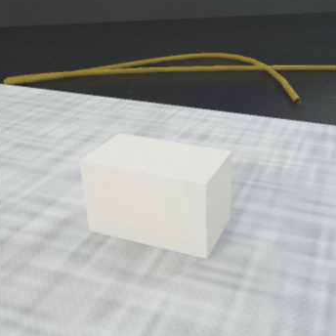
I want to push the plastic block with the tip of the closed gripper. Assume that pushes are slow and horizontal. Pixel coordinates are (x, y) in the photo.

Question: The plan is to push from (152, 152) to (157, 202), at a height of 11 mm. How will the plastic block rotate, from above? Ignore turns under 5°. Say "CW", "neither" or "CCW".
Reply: CCW
